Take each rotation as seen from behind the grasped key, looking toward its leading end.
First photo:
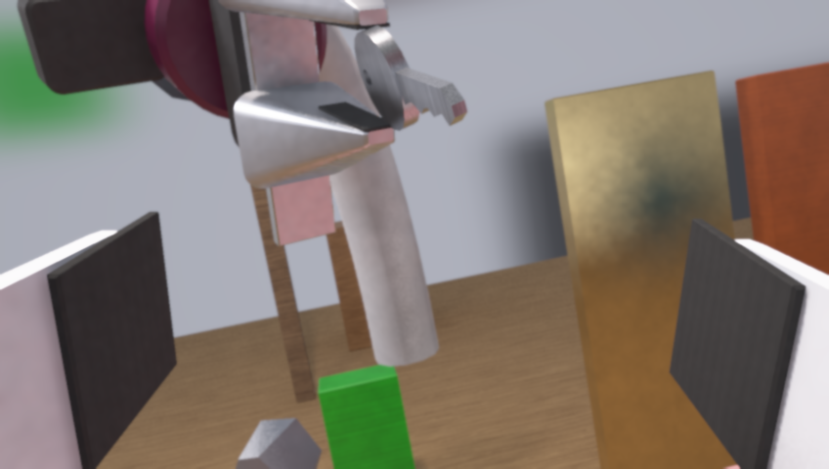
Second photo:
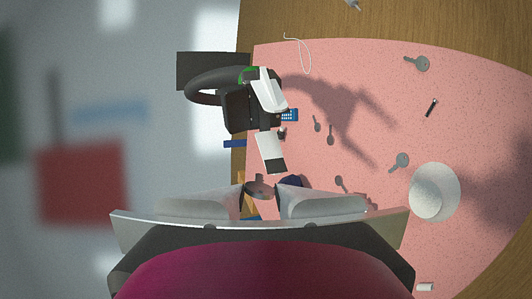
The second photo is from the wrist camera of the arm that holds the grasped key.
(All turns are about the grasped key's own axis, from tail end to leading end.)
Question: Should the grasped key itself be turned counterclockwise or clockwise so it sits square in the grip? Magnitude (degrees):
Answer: counterclockwise, 15°

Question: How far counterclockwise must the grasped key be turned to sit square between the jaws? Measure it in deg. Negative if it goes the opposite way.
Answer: 15
